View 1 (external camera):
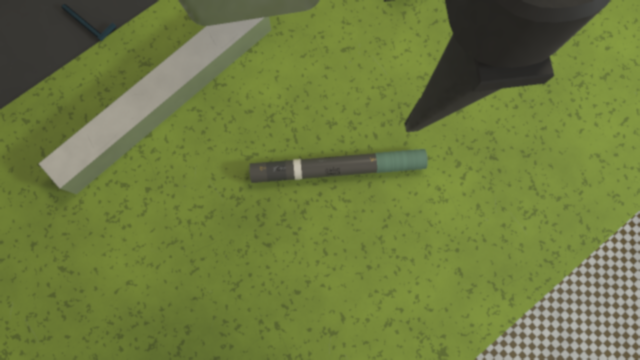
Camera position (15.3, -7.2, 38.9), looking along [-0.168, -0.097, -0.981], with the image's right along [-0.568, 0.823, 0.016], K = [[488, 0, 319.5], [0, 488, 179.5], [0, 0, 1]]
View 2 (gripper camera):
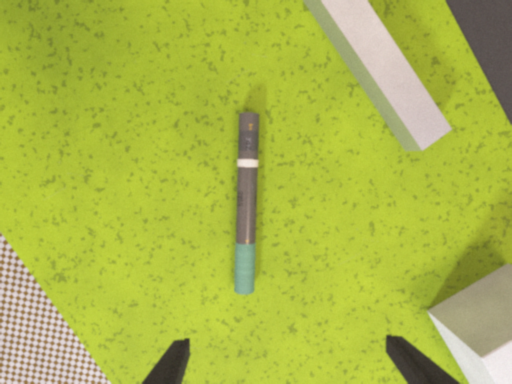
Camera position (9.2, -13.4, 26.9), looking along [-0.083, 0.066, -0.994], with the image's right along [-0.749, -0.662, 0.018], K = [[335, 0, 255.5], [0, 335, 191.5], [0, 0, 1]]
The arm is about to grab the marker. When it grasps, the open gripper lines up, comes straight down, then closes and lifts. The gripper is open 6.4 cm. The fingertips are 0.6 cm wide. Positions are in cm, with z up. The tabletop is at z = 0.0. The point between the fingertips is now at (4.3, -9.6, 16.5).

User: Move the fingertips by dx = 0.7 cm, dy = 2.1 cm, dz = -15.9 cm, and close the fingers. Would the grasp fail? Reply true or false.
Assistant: false

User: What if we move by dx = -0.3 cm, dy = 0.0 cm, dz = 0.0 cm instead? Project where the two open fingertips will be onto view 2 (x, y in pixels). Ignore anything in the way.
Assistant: (198, 352) and (392, 349)

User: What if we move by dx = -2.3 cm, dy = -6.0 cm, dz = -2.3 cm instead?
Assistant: (346, 238) and (509, 236)

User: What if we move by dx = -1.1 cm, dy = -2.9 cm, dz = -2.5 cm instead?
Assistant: (270, 276) and (430, 274)
